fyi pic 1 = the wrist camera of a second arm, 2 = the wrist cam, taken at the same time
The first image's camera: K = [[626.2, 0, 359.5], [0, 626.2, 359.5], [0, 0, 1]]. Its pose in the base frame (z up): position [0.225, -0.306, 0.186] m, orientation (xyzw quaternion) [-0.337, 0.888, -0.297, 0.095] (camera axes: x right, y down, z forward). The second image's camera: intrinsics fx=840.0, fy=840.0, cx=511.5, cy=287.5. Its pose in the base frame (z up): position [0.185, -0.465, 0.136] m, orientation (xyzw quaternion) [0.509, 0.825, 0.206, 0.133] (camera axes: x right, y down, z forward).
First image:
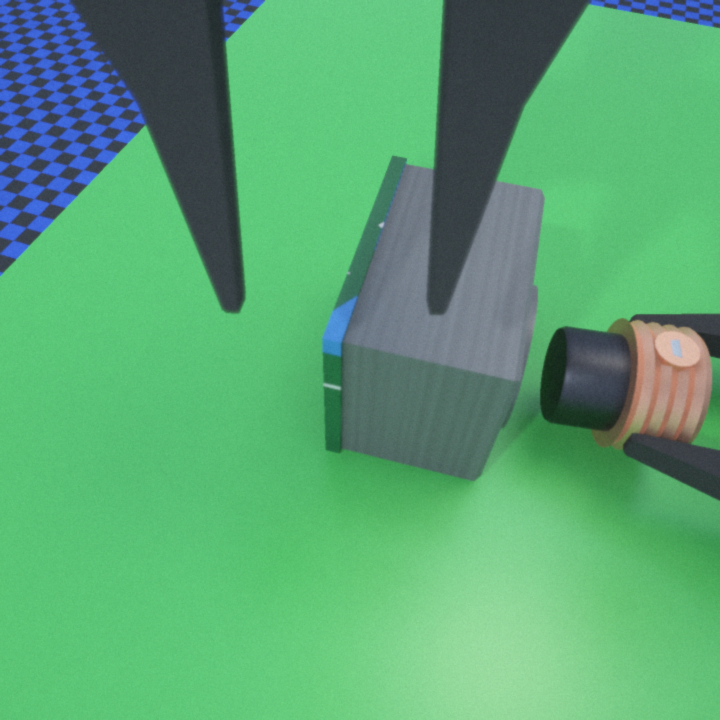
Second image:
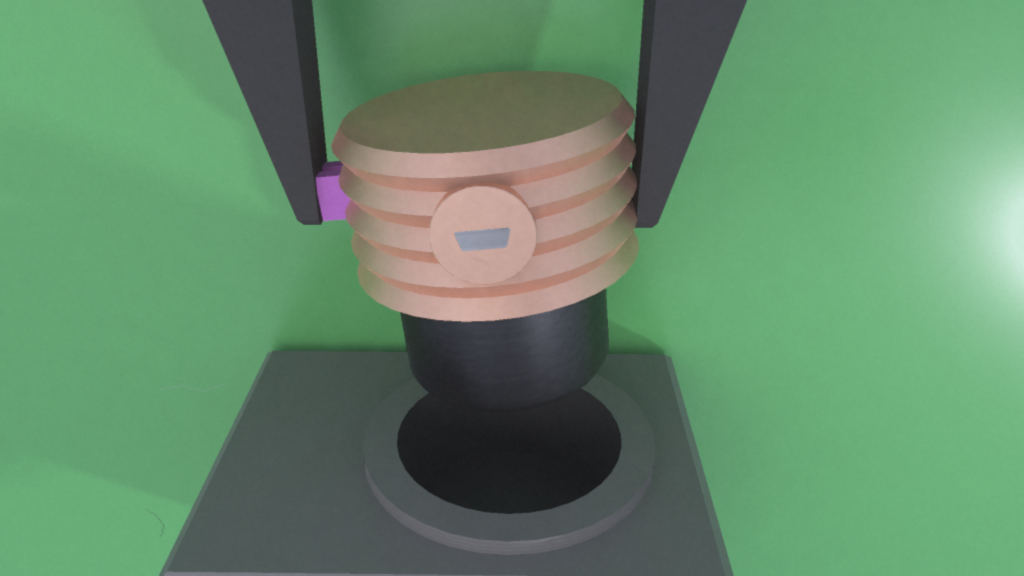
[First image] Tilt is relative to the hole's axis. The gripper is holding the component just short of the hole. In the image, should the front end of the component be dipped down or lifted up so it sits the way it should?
up

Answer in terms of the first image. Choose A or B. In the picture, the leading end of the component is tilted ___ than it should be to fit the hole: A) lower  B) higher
A

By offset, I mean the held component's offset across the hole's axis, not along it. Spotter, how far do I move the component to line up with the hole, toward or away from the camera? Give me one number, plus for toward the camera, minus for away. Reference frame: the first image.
+3.4 mm

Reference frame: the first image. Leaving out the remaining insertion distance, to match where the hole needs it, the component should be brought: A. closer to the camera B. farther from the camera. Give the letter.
A

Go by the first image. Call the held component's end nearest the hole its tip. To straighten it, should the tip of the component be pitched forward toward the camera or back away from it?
The tip should be pitched back away from the camera.

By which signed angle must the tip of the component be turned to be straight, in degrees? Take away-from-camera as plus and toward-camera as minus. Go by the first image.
+4°

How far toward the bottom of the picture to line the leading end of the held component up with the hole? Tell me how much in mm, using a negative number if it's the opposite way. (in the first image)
-2.7

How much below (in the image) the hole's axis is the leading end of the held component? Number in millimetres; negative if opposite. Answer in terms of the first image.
2.7
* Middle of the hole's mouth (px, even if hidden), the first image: (518,357)
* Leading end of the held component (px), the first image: (552,373)
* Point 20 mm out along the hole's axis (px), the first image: (582,371)
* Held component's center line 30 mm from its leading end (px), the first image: (649,388)
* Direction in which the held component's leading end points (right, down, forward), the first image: [-0.99, -0.15, 0.06]
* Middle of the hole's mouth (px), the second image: (509,434)
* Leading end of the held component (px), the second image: (509,355)
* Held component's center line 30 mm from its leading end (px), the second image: (488,174)
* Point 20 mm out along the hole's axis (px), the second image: (509,325)
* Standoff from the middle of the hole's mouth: 11.9 mm
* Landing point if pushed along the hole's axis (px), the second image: (509,417)
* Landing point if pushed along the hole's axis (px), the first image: (514,365)

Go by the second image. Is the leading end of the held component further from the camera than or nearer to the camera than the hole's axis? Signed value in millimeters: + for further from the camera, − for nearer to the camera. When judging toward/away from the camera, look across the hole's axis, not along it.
4.4

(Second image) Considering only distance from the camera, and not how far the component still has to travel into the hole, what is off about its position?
It is too far from the camera
